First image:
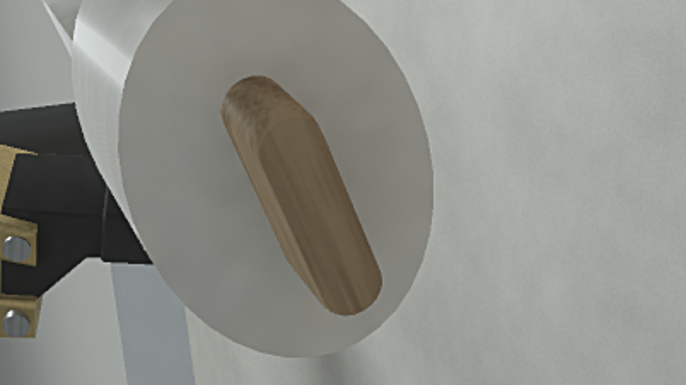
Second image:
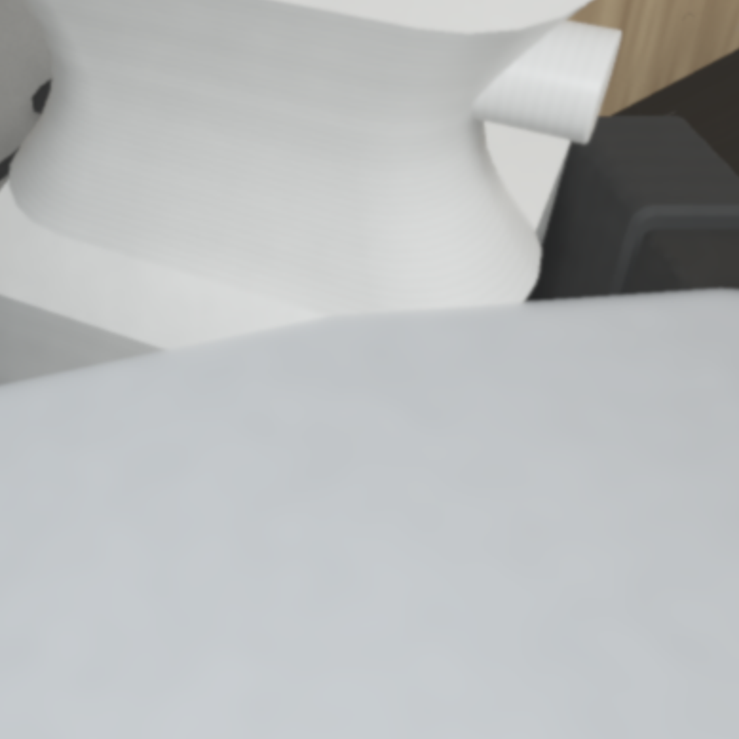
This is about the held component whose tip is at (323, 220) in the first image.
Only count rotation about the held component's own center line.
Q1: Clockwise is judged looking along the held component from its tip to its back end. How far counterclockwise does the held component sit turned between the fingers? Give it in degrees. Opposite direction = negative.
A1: +26.7
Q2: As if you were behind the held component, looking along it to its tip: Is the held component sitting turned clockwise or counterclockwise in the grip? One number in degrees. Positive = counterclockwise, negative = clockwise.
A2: -26.7
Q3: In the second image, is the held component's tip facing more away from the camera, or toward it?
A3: Away
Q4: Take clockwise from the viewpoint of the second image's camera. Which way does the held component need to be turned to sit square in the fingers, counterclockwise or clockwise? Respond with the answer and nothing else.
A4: Counterclockwise
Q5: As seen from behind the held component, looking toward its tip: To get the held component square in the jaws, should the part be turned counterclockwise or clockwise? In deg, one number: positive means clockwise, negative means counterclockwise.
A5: -26.7
